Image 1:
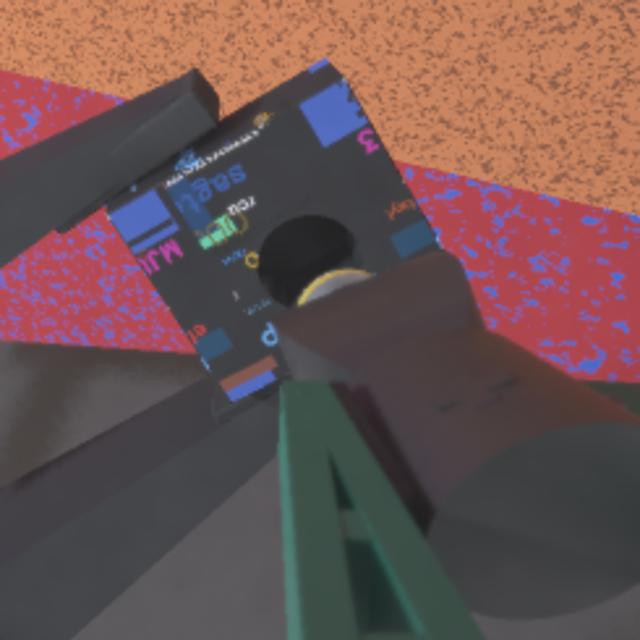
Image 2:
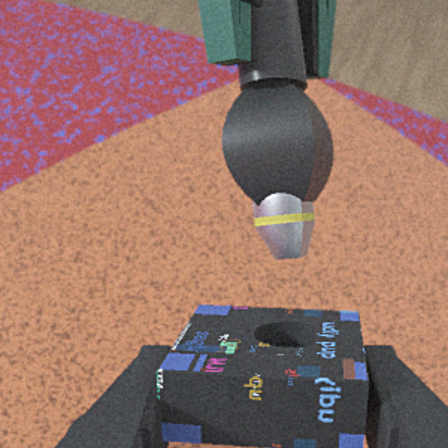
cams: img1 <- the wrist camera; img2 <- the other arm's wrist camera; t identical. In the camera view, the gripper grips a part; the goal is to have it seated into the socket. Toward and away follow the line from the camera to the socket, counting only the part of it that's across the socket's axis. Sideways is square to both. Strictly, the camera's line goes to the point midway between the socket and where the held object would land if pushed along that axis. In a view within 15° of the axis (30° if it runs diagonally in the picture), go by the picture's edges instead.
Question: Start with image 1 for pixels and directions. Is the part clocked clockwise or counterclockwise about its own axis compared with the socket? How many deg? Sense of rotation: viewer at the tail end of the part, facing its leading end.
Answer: 10 degrees clockwise
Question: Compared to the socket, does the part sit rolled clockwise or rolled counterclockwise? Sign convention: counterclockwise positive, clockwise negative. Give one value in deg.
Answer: -10
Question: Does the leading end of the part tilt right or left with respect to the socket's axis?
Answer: Left
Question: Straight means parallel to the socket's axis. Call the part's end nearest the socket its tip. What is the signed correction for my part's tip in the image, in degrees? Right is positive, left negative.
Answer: 8°
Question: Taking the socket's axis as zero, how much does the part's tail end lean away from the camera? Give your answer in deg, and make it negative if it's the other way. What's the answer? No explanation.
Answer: -9
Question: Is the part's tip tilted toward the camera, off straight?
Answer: No.
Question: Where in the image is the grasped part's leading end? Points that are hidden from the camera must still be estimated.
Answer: (333,310)
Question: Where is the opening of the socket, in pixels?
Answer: (309,263)
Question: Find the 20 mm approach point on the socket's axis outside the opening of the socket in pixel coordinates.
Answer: (333,318)
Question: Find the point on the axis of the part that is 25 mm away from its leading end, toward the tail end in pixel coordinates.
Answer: (390,362)
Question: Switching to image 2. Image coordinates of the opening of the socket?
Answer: (290,333)
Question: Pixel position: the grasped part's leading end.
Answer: (293,257)
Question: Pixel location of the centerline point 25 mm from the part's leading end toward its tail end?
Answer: (281,145)
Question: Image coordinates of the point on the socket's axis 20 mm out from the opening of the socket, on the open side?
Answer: (293,247)
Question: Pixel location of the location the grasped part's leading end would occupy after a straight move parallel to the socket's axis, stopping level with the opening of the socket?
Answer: (291,333)
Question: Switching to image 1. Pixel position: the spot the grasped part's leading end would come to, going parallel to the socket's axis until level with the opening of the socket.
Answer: (312,262)
